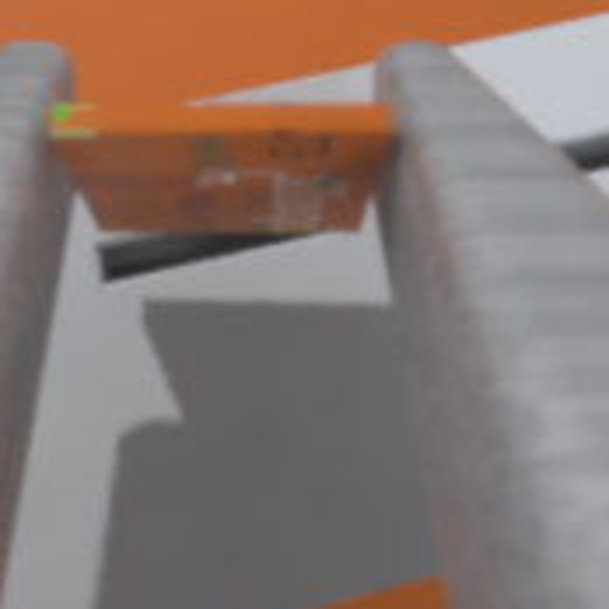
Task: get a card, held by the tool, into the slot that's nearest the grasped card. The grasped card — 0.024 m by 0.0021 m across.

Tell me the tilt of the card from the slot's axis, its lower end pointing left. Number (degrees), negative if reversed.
-2
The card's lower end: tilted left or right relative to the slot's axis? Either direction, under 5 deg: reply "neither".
neither
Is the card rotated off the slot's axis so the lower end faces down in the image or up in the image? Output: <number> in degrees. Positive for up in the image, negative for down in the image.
-2
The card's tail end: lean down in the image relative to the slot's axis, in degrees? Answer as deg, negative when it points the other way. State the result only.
-2
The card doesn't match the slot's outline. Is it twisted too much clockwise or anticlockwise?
clockwise
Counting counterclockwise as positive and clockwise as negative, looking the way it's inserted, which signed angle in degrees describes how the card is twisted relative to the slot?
-12°
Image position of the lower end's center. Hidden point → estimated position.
[229, 221]
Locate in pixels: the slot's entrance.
[226, 237]
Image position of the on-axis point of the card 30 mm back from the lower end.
[220, 126]
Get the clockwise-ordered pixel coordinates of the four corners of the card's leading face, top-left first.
[102, 209], [358, 208], [359, 232], [100, 233]
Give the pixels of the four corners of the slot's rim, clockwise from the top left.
[97, 248], [344, 192], [353, 226], [102, 283]
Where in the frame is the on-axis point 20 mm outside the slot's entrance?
[226, 194]
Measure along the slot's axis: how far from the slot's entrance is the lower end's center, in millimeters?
Hard to tell when looking along the axis: roughly 0 to 13 mm. A side view would help.
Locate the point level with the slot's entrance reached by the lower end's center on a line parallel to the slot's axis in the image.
[229, 237]
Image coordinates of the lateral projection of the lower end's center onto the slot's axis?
[226, 221]
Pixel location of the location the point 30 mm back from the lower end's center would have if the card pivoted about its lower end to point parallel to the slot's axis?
[231, 141]
